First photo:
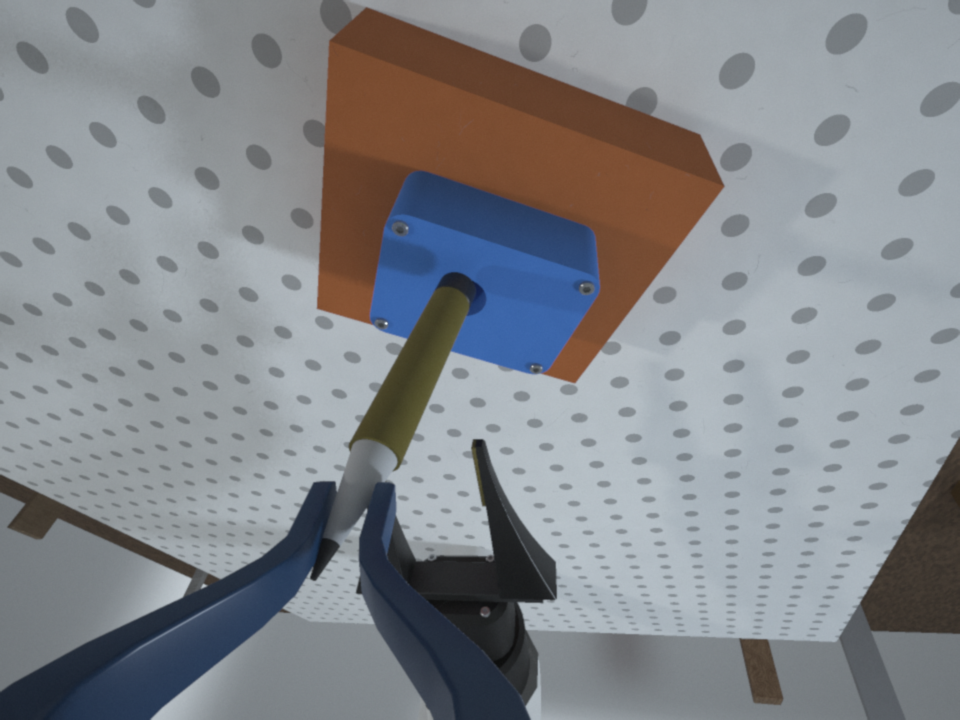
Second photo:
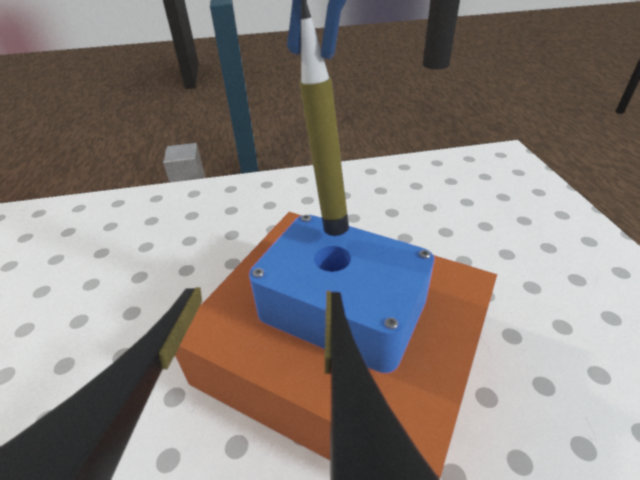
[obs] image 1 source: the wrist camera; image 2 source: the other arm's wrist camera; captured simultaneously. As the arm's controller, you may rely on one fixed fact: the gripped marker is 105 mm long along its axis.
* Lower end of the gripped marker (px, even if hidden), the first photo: [458, 287]
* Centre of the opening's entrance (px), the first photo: [461, 297]
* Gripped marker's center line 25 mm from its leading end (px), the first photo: [437, 329]
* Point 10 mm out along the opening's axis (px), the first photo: [458, 315]
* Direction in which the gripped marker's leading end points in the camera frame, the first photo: [0.25, -0.66, 0.71]
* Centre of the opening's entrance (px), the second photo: [332, 258]
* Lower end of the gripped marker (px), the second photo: [336, 230]
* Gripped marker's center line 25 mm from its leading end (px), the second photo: [330, 187]
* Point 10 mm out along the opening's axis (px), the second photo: [332, 243]
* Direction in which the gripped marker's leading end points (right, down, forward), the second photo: [0.14, 0.82, 0.56]
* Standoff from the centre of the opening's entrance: 9 mm
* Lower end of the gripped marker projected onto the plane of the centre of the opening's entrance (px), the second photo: [336, 242]
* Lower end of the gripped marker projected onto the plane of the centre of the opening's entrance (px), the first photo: [461, 271]
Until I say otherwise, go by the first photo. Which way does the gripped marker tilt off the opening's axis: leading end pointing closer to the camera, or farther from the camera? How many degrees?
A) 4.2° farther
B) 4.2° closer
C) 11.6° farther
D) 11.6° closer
A
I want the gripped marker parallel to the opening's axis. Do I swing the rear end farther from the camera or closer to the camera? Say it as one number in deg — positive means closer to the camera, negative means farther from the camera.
-4.2
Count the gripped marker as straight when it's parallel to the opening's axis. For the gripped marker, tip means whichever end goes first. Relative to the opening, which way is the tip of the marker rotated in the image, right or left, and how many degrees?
Right, 8.3 degrees
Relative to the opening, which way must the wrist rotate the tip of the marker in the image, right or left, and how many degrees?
Left, 8.3 degrees
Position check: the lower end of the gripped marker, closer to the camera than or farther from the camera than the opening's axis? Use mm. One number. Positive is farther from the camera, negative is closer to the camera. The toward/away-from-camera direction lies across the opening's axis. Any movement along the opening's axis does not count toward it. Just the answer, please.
-12
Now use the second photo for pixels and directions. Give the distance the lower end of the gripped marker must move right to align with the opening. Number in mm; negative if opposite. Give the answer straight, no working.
-2
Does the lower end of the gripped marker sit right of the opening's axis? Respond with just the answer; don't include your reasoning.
Yes
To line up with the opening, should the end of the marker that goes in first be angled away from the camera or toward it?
away
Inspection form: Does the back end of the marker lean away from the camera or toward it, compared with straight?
The back end leans 6.9° away from the camera.
